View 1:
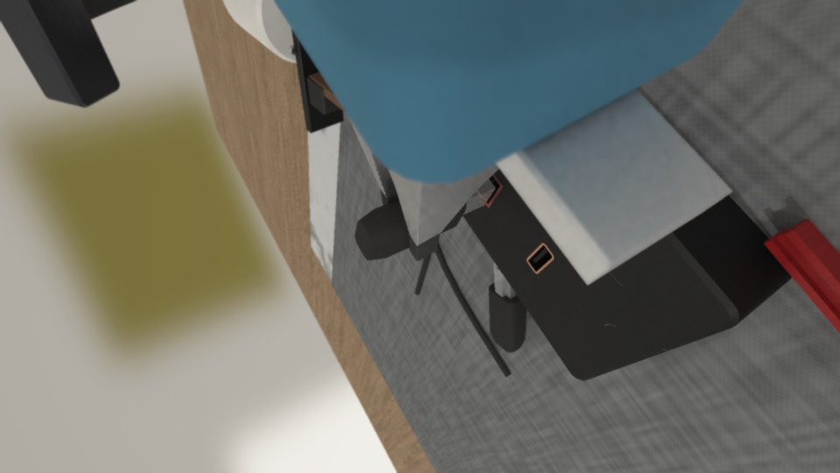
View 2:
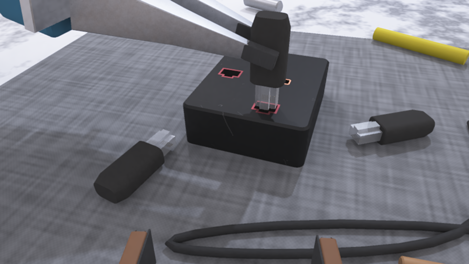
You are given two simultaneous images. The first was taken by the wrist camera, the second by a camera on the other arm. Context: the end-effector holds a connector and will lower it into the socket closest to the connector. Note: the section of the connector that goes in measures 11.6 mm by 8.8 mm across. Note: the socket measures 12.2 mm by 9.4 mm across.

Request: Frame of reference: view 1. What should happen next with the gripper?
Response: It's lined up and straight, so push it straight in.
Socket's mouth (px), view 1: (488, 187)
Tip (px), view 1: (485, 189)
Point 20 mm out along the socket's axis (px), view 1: (444, 206)
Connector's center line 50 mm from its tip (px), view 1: (364, 240)
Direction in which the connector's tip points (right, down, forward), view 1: [0.83, -0.37, 0.41]
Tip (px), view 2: (266, 104)
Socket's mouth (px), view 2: (265, 106)
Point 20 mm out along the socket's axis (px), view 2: (267, 75)
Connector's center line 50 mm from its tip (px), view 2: (271, 15)
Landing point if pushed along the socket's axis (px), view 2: (266, 106)
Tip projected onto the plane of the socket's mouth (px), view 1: (488, 188)
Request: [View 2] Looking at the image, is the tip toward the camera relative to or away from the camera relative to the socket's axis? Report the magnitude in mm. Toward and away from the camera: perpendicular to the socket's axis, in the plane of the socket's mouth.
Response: Away, 0.1 mm
